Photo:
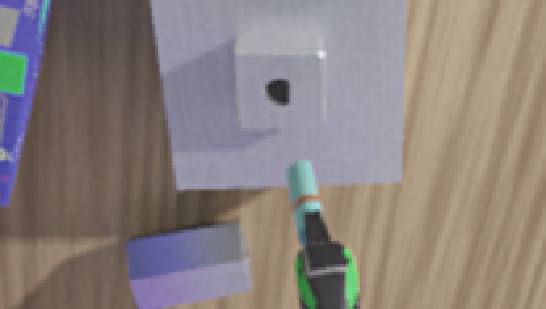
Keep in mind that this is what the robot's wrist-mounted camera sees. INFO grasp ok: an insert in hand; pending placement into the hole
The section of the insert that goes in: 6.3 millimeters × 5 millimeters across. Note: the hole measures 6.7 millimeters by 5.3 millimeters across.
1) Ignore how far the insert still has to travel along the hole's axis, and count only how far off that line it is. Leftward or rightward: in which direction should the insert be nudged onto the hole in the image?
Leftward
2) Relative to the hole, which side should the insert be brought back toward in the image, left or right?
Left
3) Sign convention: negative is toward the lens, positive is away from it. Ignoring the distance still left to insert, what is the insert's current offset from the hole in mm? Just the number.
5.2
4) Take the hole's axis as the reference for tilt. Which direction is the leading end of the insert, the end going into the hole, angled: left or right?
left
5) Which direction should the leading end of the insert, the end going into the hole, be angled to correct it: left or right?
right
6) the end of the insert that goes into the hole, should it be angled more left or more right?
right
